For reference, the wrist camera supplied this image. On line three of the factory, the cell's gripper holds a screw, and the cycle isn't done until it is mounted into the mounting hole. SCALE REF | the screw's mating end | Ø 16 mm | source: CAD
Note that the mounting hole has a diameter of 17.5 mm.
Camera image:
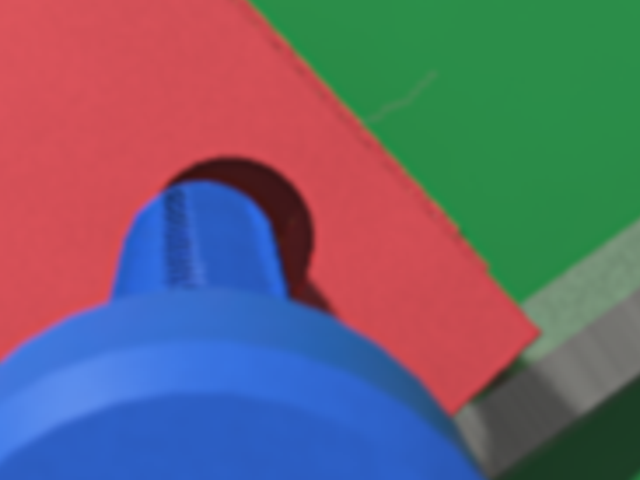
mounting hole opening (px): (229, 242)
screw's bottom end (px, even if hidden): (200, 258)
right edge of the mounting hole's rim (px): (316, 242)
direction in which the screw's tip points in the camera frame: [0.00, 0.02, 1.00]
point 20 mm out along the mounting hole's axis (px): (231, 293)
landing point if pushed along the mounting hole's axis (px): (201, 256)
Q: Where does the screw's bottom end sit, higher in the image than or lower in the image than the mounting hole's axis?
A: lower
